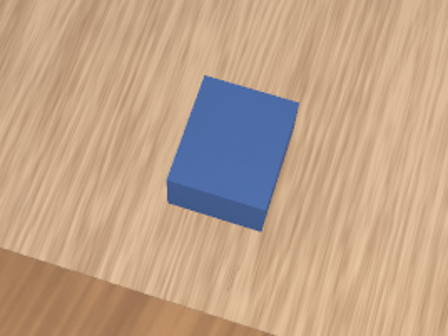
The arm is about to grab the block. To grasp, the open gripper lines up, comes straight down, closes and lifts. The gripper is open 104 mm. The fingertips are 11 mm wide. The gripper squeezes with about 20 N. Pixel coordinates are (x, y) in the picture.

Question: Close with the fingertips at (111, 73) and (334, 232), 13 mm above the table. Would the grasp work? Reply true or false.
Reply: true
